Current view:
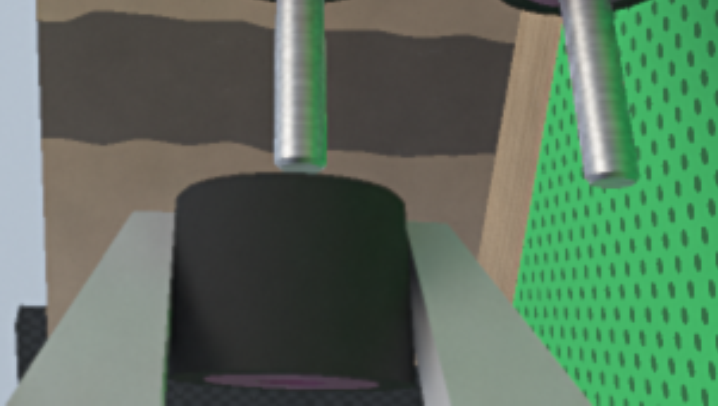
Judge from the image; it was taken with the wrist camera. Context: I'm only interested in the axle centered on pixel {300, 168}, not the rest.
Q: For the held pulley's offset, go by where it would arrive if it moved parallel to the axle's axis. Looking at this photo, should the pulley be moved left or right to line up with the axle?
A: It should be moved right.

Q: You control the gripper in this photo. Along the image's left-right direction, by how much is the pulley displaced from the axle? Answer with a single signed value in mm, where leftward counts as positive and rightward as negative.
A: +1.6 mm

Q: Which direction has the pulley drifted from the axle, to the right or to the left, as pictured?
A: It has drifted to the left.

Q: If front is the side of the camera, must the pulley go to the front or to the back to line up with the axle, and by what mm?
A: To the back, 26.3 mm.

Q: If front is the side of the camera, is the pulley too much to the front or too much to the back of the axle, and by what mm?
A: Too much to the front, 26.3 mm.

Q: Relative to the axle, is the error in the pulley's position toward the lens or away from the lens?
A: Toward the lens
